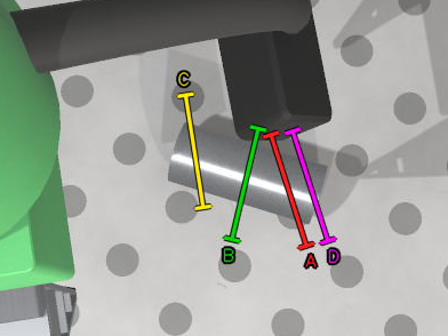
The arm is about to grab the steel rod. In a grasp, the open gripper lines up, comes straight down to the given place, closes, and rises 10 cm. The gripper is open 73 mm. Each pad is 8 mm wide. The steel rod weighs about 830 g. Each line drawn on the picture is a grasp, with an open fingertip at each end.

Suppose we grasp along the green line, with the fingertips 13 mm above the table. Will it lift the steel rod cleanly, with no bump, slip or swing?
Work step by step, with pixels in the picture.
Open fingertips: (231, 239) and (258, 128)
Way in: clear.
The fingers overlap it by 25 mm from their tips.
Width at the pads: 38 mm
Once gripped, the pads press on it head-on.
Weight: about 830 g
Center of mass: (247, 173), 0 mm horizontally from the middle of where it's gripped
The pads can hold that.
Answer: Yes.
